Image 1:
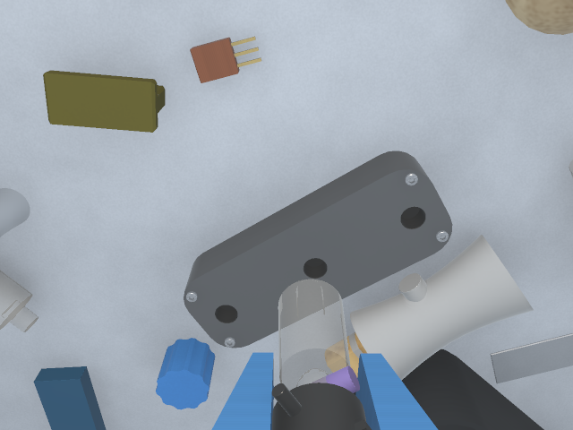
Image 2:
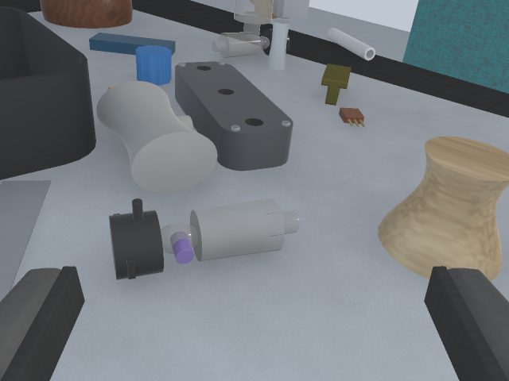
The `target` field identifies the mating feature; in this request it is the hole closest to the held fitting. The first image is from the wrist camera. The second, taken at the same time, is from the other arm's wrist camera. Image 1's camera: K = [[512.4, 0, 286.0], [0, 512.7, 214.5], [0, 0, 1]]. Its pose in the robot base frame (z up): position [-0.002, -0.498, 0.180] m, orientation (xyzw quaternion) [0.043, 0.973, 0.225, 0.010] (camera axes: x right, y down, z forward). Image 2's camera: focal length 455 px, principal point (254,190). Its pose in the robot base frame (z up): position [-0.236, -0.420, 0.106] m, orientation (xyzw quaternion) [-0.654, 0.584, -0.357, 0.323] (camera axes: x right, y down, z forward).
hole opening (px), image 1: (315,268)
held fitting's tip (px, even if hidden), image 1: (309,290)
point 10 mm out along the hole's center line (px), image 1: (316,283)
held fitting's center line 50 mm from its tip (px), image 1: (318,421)
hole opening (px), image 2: (225,91)
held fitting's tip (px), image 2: (251,36)
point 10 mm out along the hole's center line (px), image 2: (227,73)
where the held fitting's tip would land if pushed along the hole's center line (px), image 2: (246,92)
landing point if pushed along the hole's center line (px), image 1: (305,243)

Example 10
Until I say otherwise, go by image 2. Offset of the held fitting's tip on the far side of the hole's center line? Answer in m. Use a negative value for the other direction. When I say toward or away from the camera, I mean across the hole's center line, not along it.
0.0019

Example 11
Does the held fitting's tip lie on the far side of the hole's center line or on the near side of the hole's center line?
far side

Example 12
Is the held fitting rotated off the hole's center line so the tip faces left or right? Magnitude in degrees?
0.0°

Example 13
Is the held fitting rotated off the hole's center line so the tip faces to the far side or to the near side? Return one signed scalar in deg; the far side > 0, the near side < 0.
0.0

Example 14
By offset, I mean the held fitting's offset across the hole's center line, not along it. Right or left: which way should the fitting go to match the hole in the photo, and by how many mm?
Left, 11.0 mm

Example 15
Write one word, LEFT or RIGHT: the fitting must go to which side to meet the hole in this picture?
LEFT
